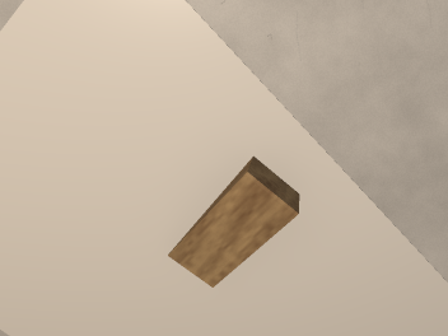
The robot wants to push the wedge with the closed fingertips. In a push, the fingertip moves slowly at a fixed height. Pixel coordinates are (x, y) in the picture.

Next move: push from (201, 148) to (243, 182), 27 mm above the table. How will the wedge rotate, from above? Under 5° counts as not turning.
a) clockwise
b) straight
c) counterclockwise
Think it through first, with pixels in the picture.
In the picture, it goes mostly right.
The center of mass is at (242, 218). Projected to the push's height, it's at (238, 229).
The push's line passes above the center of mass.
Pushing right, above the center of mass, turns it clockwise.
Answer: a
